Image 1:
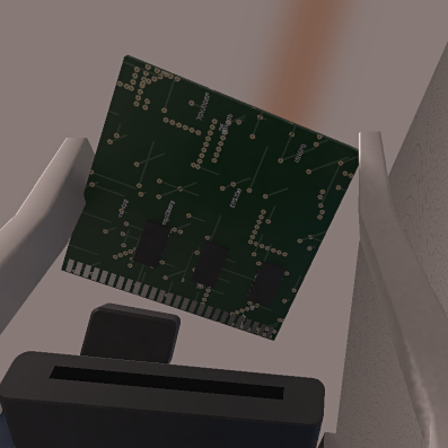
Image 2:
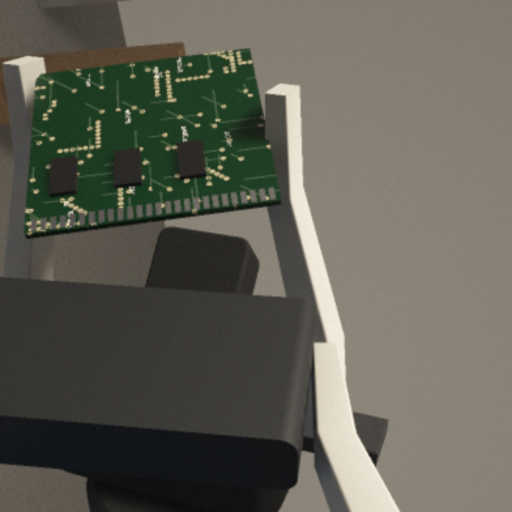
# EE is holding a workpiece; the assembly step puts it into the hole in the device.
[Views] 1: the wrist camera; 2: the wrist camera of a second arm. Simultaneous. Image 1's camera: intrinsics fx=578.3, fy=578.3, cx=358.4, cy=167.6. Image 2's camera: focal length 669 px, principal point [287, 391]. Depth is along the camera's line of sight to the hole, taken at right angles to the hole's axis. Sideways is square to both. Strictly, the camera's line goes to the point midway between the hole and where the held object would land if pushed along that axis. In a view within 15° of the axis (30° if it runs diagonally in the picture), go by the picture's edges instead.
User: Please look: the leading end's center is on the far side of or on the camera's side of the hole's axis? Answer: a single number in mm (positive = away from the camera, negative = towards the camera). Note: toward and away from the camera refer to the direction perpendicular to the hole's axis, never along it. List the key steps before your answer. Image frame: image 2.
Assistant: Leading end at [154, 219], hole at [134, 306]
Gap along the axis ≈ 14.4 mm
Pushed straight in, it lands at [135, 259]
Its miss has a component of 43.3 px towards the camera
Scale that way ≈ 3.78 px/mm
Offset = 43.3 / 3.78 = 11.5 mm
Final answer: -11.5

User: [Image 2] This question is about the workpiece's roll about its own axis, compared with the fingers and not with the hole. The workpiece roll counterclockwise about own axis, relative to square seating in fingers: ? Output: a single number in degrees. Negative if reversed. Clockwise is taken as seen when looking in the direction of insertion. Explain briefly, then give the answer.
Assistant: Across its leading end, its midline runs from [28, 236] to [278, 203]
Square in the fingers, that would run from [31, 241] to [277, 197]
So it's rolled about 3° counterclockwise
Final answer: +3

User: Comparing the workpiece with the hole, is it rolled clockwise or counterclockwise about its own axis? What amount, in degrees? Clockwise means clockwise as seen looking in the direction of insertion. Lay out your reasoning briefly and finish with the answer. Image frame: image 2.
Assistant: Across its leading end, its midline runs from [28, 236] to [278, 203]
Matched to the hole, that would run from [26, 232] to [278, 206]
So it's rolled about 2° clockwise
Final answer: Clockwise, 2°

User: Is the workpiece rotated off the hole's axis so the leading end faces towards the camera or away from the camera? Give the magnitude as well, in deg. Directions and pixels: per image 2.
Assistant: Away, 4°

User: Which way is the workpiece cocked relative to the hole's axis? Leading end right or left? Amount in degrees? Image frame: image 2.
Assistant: Right, 19°

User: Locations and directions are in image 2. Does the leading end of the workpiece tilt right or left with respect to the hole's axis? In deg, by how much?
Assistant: Right, 19°

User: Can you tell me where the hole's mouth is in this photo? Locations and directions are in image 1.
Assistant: [170, 382]

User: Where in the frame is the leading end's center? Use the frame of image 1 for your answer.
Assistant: [171, 305]

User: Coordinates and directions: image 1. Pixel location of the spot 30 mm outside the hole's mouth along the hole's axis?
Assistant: [166, 300]

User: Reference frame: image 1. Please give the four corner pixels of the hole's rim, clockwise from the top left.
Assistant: [54, 365], [284, 387], [282, 399], [48, 378]

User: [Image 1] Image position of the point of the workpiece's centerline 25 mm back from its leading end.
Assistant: [204, 222]

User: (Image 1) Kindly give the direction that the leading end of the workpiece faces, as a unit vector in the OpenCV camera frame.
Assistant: [-0.41, 0.85, 0.34]

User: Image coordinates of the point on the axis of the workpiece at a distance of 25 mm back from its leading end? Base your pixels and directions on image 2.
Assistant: [149, 142]

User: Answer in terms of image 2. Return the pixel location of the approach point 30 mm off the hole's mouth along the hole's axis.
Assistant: [168, 227]

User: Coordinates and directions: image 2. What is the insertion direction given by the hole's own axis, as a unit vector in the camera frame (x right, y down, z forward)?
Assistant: [-0.11, 0.71, -0.69]

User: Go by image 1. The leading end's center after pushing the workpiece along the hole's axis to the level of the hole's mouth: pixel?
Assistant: [173, 342]
